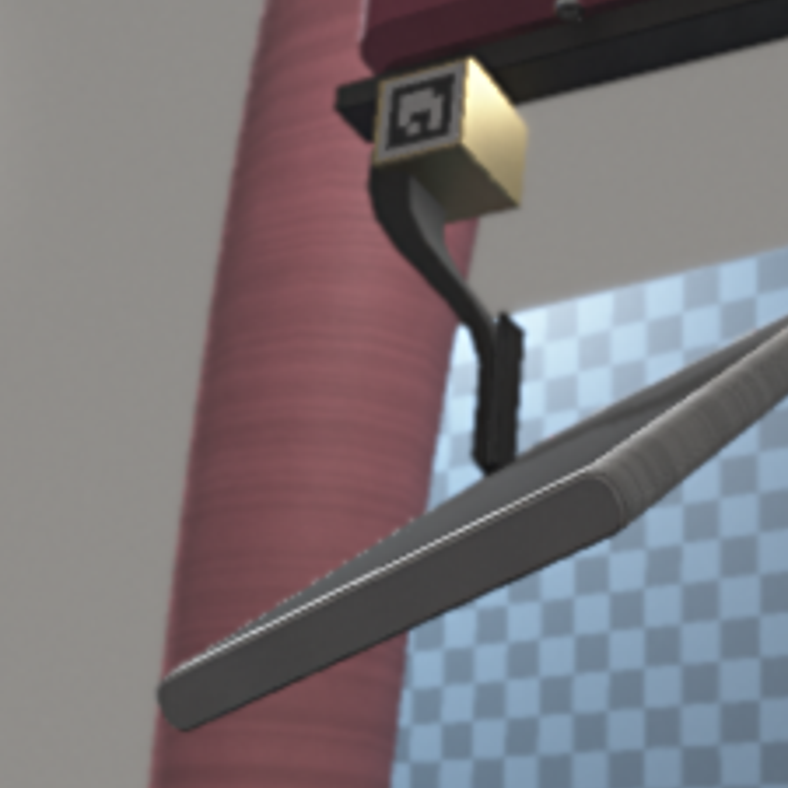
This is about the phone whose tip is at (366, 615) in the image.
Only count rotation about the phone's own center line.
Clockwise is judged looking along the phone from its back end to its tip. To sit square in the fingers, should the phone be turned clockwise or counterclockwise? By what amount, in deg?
Counterclockwise, 18°
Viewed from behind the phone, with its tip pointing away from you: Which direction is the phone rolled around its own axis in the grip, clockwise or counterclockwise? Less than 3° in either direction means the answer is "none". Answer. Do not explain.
Clockwise
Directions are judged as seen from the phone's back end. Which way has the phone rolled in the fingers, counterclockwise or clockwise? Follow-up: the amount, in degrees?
Clockwise, 18°
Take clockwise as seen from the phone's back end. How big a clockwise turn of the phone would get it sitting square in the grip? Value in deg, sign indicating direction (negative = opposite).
-18
